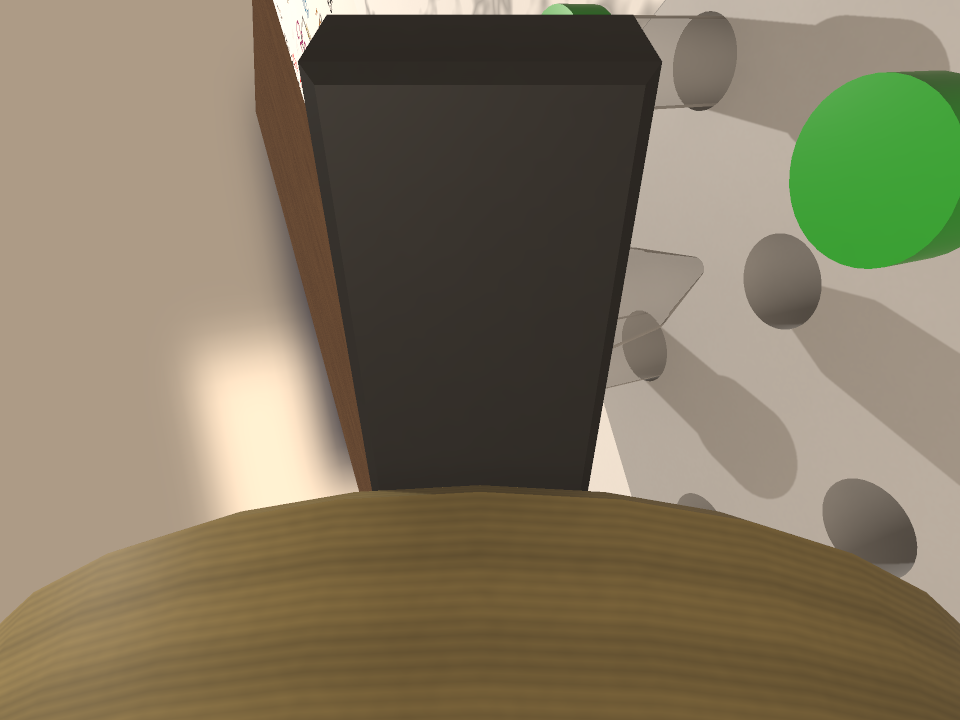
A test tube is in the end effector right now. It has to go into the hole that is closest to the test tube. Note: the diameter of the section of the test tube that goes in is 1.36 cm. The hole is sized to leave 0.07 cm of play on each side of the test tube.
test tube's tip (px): (696, 266)
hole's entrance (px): (780, 282)
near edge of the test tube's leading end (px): (703, 265)
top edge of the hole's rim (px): (772, 234)
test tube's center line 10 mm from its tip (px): (649, 285)
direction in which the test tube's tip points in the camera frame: [0.85, -0.35, 0.39]
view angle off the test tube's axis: 48°
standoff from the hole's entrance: 8 mm
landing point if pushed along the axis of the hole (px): (732, 260)
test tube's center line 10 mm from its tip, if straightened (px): (645, 275)

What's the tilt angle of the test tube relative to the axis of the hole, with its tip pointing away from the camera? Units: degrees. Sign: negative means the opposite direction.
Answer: 2

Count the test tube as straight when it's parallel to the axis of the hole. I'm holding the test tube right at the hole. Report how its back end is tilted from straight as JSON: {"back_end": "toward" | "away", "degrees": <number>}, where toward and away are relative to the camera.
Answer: {"back_end": "toward", "degrees": 2}

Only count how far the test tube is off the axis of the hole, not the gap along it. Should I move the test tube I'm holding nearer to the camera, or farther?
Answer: I should move it nearer.
